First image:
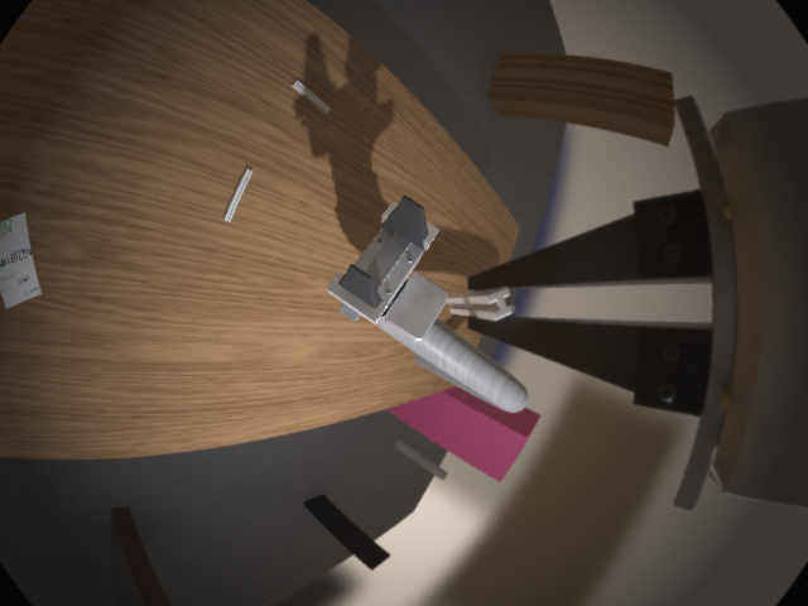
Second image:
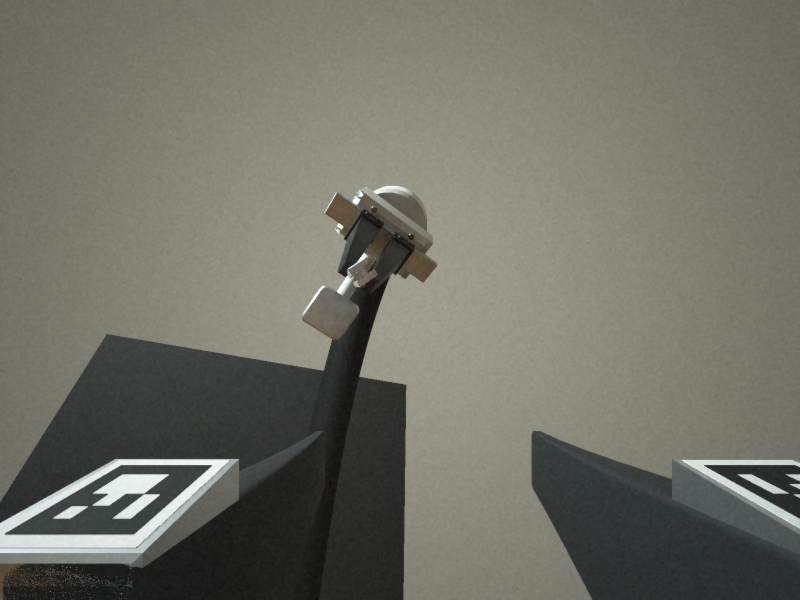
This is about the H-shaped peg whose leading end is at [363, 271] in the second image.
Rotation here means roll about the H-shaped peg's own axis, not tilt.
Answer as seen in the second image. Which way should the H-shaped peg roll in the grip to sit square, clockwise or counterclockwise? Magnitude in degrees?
Counterclockwise, 21°
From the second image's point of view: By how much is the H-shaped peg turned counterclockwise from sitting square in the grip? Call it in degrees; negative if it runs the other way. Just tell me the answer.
-21
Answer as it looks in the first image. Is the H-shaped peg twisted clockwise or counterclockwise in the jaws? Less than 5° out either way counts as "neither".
Counterclockwise
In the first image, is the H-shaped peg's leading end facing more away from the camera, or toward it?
Away
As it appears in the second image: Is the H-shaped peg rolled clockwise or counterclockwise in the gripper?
Clockwise
